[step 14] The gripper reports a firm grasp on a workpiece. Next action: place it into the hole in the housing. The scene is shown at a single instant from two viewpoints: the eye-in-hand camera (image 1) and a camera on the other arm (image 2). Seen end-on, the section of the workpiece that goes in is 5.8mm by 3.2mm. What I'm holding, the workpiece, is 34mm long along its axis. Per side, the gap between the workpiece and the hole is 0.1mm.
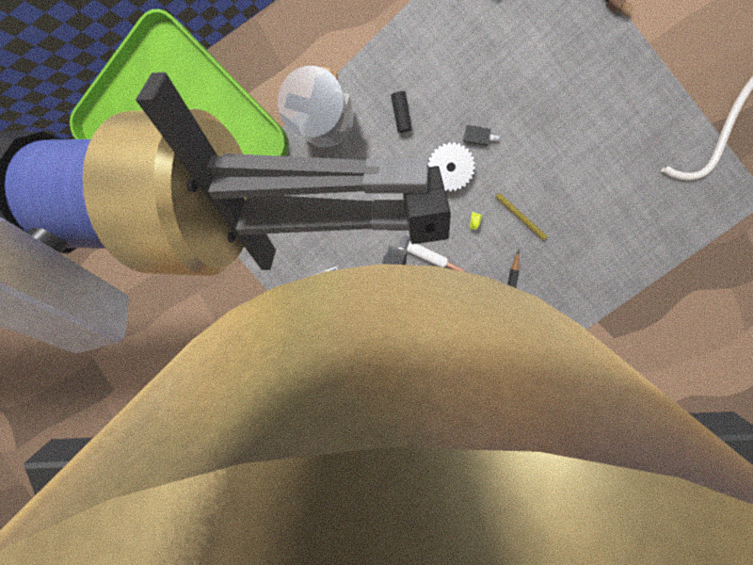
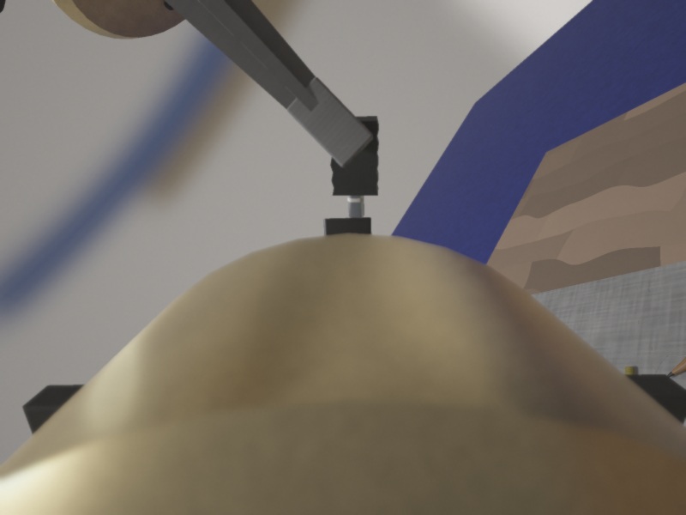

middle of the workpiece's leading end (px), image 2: [356, 215]
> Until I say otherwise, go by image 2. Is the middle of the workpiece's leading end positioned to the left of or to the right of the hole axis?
right
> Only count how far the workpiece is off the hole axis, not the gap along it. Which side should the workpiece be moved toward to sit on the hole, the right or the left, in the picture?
left
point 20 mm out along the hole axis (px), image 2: [346, 165]
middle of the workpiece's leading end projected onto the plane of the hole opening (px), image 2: [356, 218]
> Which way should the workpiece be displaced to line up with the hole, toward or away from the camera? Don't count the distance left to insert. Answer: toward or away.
away
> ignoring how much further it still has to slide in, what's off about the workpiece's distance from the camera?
it's too close
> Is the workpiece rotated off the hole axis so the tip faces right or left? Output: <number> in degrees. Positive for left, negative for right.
-0.7
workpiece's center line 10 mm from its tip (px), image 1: [397, 260]
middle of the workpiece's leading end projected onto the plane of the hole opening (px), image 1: [405, 237]
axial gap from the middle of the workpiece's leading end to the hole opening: 0.8 mm
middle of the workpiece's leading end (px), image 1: [406, 239]
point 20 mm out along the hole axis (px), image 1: [439, 274]
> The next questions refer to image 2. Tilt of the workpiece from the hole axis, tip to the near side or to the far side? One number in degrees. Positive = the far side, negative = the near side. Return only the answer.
+27.1
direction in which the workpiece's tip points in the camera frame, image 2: [0.05, 0.83, 0.55]
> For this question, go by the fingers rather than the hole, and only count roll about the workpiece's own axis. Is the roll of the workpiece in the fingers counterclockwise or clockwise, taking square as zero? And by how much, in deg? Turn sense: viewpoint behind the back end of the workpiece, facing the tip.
0.2 degrees clockwise
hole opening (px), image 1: [429, 228]
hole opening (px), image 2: [347, 218]
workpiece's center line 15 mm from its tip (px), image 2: [355, 176]
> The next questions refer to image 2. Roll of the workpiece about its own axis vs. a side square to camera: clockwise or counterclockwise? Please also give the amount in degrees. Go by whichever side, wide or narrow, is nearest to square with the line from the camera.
Can't tell exactly from this view: probably between 14.0 degrees clockwise and 16.0 degrees counterclockwise. I'd look again from closer, or from another side.
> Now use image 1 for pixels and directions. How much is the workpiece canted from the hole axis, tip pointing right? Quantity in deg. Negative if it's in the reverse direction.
+26.9
